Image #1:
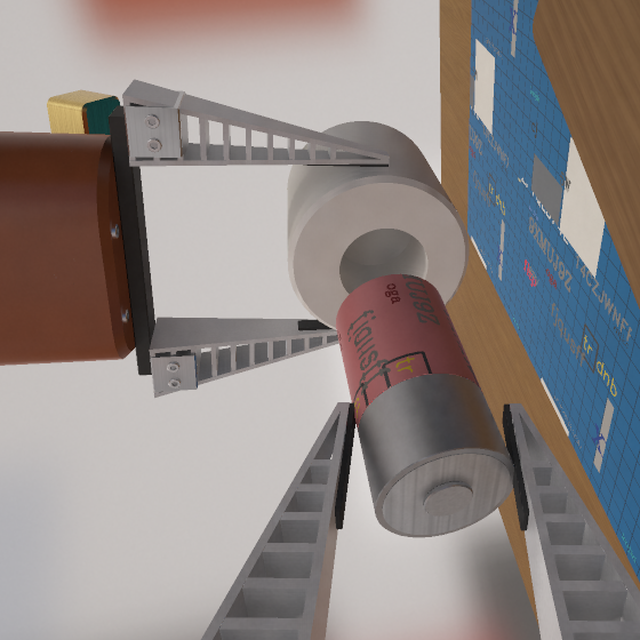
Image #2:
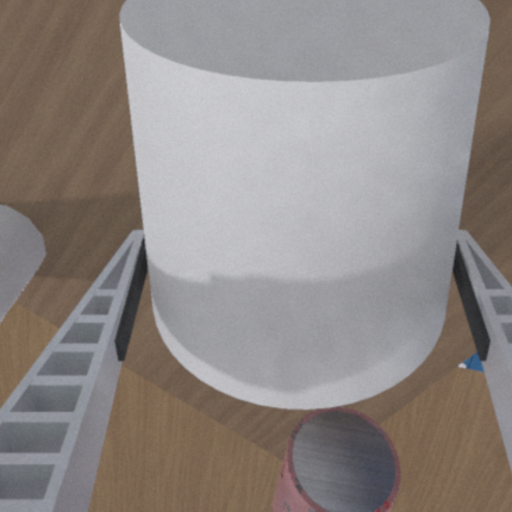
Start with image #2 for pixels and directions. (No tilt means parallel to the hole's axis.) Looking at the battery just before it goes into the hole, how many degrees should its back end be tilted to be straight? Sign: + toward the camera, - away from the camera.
+3.9°
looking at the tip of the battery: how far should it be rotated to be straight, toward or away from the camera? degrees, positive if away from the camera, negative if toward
+3.9°
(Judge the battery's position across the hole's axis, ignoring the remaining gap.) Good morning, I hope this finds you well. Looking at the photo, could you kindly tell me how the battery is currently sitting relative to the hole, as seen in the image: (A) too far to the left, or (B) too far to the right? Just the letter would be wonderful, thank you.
B
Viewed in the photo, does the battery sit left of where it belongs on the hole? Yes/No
No
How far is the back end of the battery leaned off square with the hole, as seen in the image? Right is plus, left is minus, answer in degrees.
-8.3°
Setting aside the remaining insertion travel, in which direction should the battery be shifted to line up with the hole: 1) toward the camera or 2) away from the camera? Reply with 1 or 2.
2
